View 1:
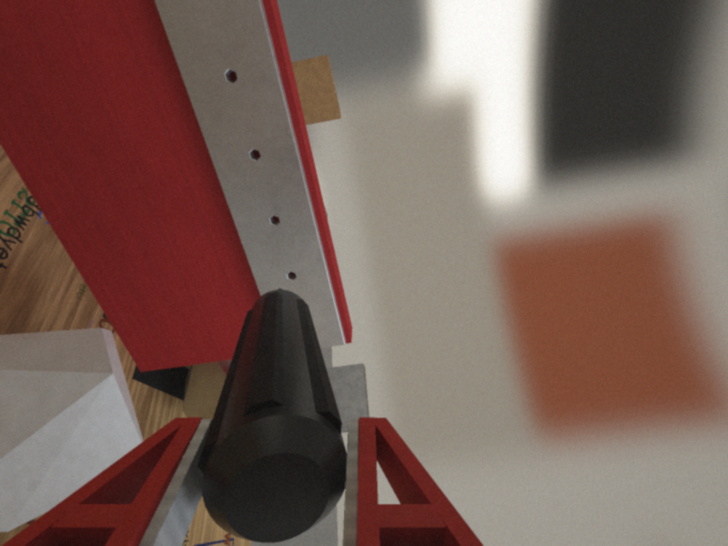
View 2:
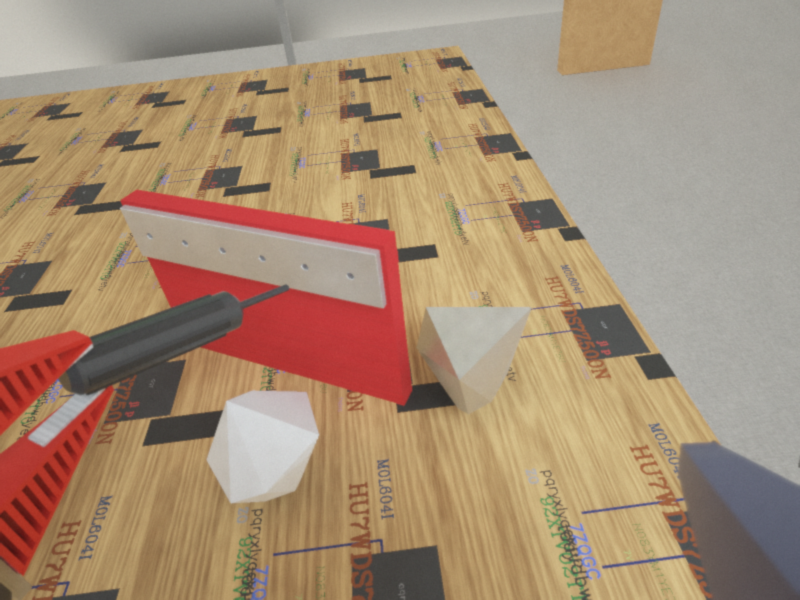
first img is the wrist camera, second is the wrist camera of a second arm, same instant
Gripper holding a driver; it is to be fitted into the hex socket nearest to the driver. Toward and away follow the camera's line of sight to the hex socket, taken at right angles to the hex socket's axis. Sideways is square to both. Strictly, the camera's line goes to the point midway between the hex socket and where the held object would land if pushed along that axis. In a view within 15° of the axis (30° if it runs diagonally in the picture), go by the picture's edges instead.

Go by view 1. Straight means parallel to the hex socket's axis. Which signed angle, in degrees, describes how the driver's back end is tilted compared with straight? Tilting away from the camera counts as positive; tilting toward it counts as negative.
-21°
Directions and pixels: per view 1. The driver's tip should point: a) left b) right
b
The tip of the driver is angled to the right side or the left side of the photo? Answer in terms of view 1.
It is angled to the left side.
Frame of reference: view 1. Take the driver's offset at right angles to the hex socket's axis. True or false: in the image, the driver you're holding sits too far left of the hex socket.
True
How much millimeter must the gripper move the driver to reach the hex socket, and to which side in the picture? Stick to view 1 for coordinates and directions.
2 mm to the right
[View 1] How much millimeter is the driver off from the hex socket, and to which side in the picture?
2 mm to the left
